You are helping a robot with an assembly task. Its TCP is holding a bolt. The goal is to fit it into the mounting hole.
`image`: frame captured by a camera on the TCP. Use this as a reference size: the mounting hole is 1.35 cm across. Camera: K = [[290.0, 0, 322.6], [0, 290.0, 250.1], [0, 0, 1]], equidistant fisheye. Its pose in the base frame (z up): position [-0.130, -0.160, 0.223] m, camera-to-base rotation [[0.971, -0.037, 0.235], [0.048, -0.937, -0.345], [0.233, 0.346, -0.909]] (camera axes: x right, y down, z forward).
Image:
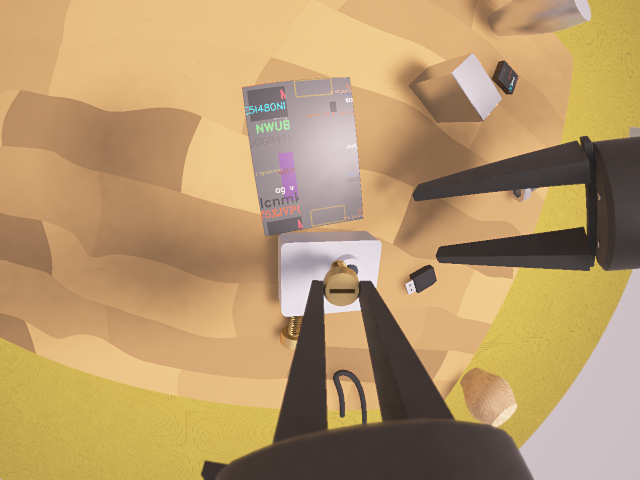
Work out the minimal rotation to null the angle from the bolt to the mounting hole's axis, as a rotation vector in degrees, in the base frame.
[1, 13, 0]
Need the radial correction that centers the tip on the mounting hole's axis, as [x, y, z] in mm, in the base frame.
[11.1, -7.4, 0.0]
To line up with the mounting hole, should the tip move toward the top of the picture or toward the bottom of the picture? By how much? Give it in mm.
Down, 7.9 mm
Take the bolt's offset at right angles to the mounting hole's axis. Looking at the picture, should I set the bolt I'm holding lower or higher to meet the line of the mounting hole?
lower
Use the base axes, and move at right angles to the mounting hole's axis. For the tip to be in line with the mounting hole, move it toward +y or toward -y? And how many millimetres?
-y, 7.4 mm
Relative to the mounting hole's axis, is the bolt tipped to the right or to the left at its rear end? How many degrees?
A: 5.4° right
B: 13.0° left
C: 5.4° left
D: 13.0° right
B
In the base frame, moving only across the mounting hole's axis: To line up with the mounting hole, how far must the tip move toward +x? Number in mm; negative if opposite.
11.1
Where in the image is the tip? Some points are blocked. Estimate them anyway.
[338, 267]
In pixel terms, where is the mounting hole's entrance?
[349, 272]
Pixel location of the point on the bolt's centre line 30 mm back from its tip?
[341, 286]
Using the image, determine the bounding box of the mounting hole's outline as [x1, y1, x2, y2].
[341, 264, 358, 280]
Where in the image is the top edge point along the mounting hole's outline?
[350, 264]
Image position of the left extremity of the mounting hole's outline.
[341, 273]
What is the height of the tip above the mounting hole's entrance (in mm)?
5.7 mm
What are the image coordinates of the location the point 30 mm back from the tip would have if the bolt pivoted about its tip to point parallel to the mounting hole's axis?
[352, 286]
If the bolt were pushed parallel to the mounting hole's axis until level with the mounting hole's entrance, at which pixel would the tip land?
[336, 264]
